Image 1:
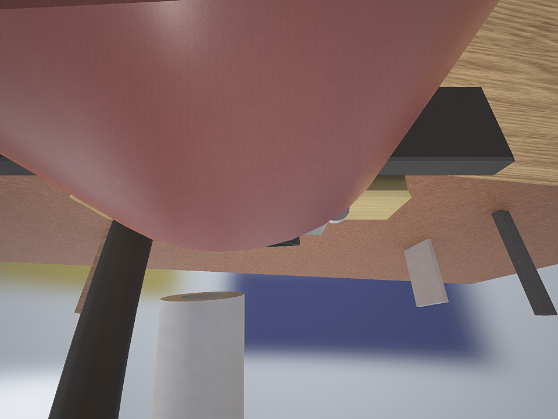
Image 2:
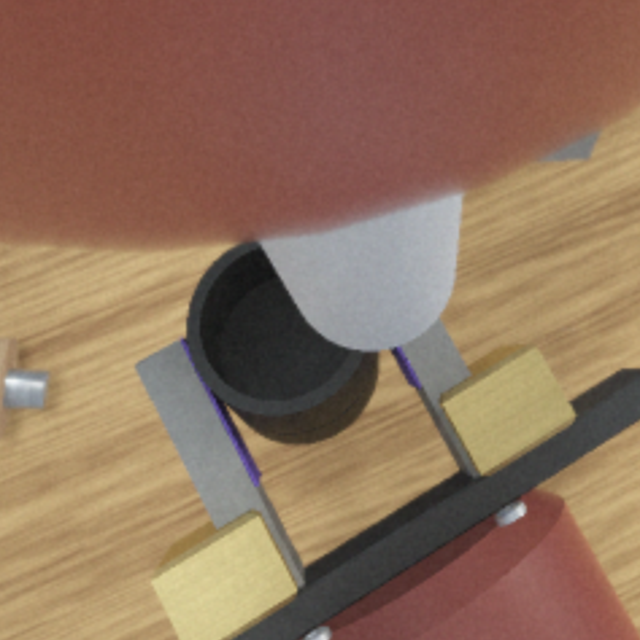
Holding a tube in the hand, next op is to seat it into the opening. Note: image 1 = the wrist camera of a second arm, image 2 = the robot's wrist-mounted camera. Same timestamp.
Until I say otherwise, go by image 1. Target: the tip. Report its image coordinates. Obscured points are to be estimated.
(204, 295)
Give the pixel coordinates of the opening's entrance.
(256, 245)
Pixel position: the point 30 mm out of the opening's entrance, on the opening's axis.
(254, 340)
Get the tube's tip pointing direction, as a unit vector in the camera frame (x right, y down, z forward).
[-0.03, -0.97, 0.23]
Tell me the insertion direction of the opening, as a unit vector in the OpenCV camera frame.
[0.00, -0.98, 0.19]
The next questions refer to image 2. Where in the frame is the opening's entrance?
(279, 320)
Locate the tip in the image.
(372, 266)
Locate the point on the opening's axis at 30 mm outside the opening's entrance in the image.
(253, 271)
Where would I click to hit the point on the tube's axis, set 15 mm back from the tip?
(367, 243)
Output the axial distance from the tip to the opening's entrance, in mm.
15.9
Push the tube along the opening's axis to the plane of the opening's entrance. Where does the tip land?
(376, 292)
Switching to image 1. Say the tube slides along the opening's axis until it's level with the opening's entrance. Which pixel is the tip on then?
(207, 244)
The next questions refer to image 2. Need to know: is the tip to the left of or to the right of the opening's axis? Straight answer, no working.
Right
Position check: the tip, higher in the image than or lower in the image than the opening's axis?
Higher
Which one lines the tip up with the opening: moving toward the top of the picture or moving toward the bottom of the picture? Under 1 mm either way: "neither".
Down
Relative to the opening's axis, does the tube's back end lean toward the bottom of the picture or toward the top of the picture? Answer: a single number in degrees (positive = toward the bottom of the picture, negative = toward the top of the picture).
3
